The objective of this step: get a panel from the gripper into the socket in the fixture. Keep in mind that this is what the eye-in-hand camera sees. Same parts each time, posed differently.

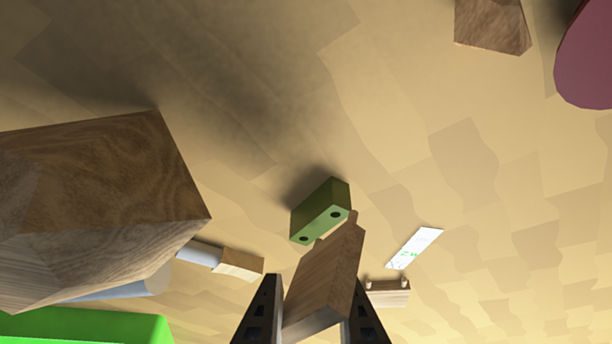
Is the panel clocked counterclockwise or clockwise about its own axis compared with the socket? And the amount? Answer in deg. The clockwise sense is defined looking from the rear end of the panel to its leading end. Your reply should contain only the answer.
Counterclockwise, 3.1 degrees
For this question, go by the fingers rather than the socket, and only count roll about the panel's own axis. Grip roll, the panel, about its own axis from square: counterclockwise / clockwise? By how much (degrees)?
Clockwise, 33.2 degrees
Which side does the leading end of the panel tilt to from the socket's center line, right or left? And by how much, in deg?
Right, 15.3 degrees
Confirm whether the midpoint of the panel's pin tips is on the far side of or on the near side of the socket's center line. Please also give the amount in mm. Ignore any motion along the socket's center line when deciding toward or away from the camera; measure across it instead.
Near side, 10 mm
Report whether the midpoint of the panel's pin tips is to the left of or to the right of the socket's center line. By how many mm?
Right, 8 mm
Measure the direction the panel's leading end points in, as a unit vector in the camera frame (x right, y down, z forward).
[0.28, -0.58, 0.77]
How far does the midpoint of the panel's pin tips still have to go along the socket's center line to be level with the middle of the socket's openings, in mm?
6 mm

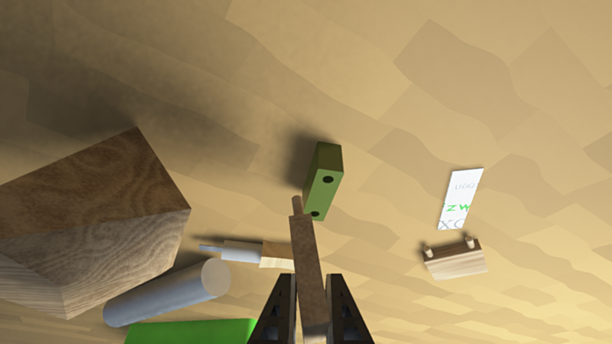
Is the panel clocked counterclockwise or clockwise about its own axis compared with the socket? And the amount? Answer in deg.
Counterclockwise, 12.0 degrees
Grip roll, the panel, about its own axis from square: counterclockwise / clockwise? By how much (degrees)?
Clockwise, 0.5 degrees
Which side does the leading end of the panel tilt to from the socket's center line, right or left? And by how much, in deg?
Left, 9.0 degrees
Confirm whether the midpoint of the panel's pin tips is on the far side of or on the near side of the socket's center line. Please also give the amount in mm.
Near side, 3 mm
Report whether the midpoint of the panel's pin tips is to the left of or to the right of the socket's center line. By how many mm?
Left, 11 mm
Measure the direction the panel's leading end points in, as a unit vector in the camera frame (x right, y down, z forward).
[-0.15, -0.80, 0.58]
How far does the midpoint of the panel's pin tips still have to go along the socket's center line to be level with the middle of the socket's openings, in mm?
11 mm

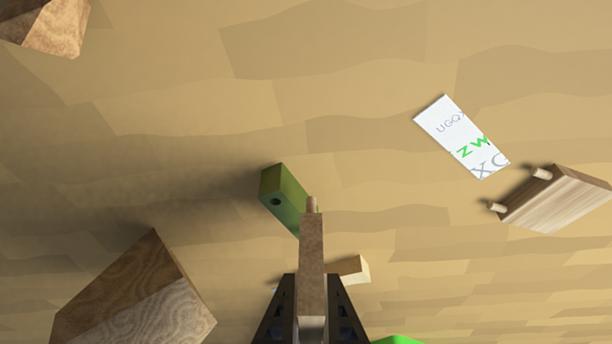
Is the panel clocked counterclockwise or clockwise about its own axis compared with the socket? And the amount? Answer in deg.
Clockwise, 27.5 degrees
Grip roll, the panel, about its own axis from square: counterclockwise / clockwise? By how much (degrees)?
0.0 degrees
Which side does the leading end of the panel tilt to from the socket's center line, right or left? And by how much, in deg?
Right, 1.1 degrees
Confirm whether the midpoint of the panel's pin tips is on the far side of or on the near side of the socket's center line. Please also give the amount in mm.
Near side, 6 mm
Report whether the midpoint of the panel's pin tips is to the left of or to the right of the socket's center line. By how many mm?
Right, 9 mm
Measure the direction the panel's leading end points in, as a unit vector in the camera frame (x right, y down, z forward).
[0.01, -0.74, 0.67]
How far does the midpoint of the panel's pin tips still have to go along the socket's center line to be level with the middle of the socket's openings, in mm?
3 mm

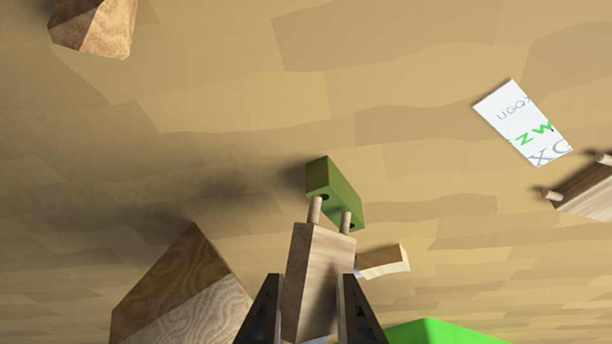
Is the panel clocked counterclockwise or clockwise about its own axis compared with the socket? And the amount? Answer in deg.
Clockwise, 1.3 degrees
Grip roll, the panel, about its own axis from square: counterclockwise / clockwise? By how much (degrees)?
Counterclockwise, 31.0 degrees
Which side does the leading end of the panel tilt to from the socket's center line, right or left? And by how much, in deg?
Right, 12.3 degrees
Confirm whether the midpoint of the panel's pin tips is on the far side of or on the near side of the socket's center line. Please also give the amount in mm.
Near side, 15 mm
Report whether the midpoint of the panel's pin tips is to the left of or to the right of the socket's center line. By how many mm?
Left, 2 mm
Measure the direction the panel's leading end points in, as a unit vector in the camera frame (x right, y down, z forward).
[0.16, -0.95, 0.25]
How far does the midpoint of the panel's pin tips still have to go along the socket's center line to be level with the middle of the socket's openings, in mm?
6 mm

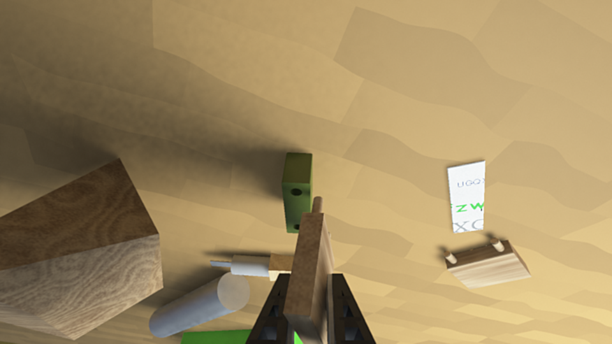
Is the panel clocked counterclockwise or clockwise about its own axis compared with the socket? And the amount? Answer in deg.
Counterclockwise, 9.4 degrees
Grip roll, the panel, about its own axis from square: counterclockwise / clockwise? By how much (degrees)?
Counterclockwise, 9.4 degrees
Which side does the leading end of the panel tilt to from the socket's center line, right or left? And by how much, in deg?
Right, 4.4 degrees
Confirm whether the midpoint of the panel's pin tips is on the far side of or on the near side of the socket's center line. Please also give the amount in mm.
Far side, 1 mm
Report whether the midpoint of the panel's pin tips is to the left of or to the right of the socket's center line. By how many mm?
Right, 12 mm
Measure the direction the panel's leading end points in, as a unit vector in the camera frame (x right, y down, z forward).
[0.14, -0.74, 0.66]
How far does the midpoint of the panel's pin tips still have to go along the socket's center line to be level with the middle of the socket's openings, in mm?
2 mm

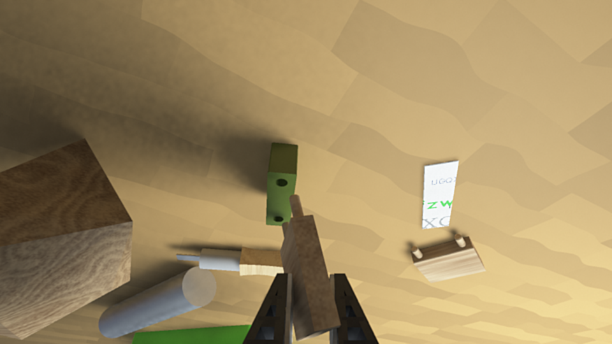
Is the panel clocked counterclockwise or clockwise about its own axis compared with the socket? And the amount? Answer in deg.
Clockwise, 2.2 degrees
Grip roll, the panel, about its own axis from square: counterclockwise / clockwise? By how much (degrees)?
Clockwise, 11.1 degrees
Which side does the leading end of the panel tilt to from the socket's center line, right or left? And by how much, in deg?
Left, 14.4 degrees
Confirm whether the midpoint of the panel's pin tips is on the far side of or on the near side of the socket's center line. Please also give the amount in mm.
Near side, 2 mm
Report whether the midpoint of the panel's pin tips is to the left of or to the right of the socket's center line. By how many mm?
Right, 4 mm
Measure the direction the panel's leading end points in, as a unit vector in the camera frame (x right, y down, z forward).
[-0.22, -0.85, 0.48]
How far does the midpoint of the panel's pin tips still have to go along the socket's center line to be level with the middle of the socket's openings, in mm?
5 mm

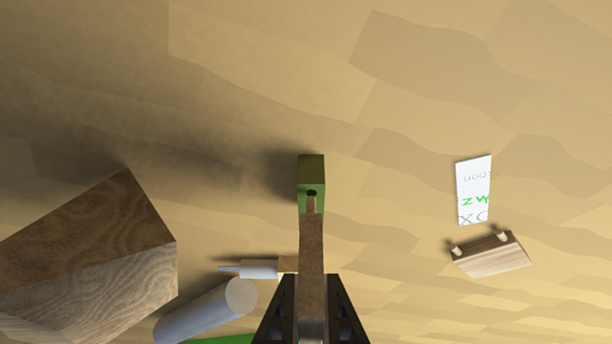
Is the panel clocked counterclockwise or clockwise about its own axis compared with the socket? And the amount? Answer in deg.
0.0 degrees
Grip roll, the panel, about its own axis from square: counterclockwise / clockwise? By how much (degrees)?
0.0 degrees
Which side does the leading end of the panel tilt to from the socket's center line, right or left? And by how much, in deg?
0.0 degrees
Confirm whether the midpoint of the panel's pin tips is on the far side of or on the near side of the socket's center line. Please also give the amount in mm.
0 mm
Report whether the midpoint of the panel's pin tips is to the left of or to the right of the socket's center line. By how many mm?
0 mm
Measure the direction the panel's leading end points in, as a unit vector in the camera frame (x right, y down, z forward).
[0.01, -0.74, 0.67]
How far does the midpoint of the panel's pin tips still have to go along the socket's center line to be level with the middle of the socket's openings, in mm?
3 mm

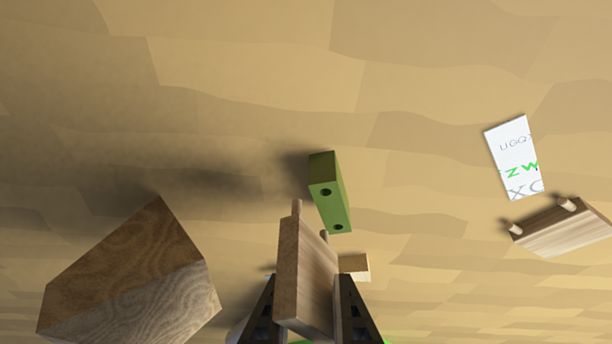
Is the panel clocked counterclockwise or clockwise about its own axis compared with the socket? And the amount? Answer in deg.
Counterclockwise, 11.9 degrees
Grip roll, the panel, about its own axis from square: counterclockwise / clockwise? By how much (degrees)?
Counterclockwise, 26.4 degrees
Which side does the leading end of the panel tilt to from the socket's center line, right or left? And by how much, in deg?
Left, 0.2 degrees
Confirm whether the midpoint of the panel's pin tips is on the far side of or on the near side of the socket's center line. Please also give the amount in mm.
Far side, 4 mm
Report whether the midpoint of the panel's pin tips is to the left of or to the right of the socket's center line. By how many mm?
Left, 9 mm
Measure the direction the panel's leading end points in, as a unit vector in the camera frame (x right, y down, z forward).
[0.00, -0.74, 0.67]
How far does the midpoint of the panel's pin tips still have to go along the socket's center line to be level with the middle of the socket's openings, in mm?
0 mm
